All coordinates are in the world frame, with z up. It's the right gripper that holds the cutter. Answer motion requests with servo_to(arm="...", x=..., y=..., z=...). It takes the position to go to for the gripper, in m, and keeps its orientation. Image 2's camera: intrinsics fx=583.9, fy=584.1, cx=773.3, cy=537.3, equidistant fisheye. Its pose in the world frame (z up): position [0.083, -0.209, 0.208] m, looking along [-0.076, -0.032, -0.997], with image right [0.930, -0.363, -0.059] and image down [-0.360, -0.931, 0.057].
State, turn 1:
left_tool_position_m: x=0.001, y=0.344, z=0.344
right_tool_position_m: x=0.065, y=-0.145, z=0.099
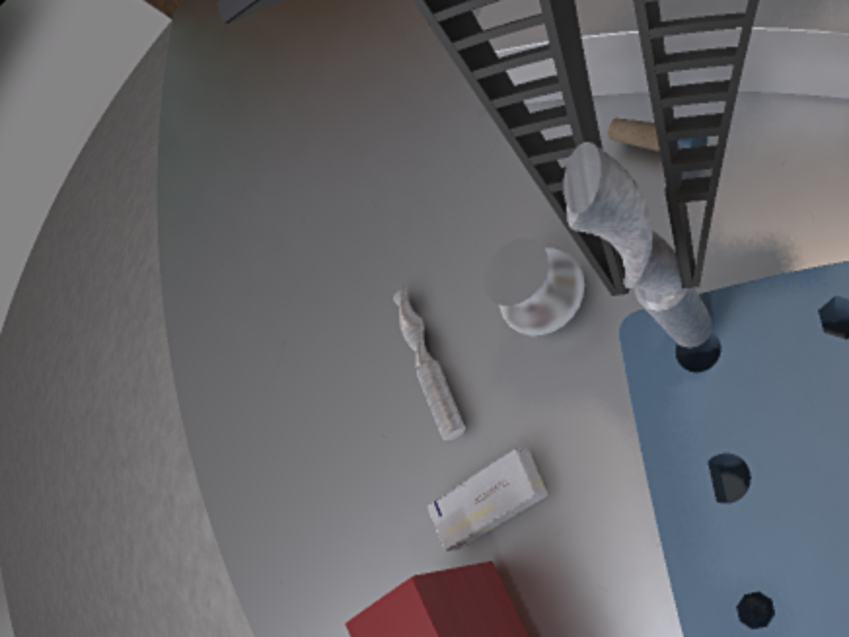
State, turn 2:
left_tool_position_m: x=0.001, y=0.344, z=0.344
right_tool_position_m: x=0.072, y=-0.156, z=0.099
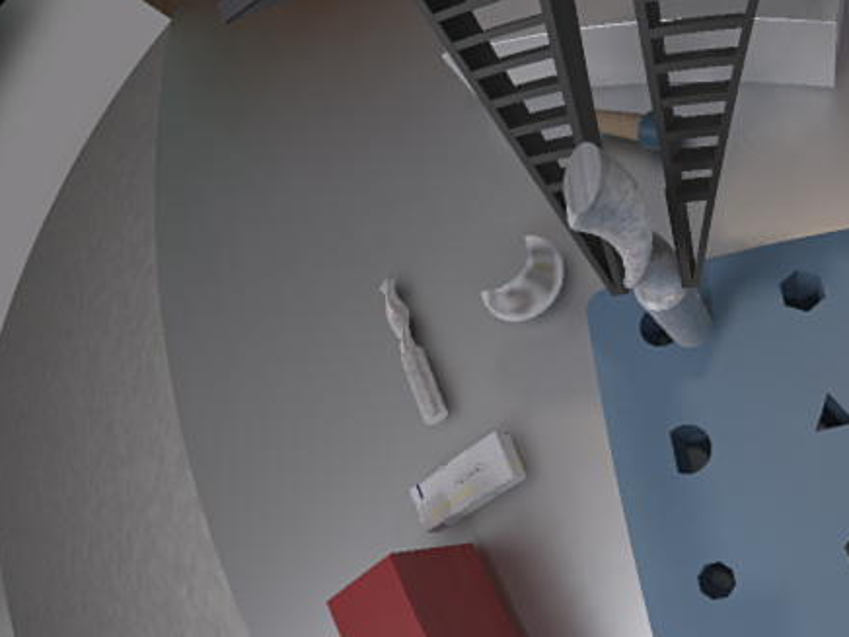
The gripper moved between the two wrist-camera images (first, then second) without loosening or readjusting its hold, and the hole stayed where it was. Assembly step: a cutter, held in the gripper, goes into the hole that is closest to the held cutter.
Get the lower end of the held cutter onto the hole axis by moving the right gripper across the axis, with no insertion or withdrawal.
servo_to(arm="right", x=0.064, y=-0.150, z=0.099)
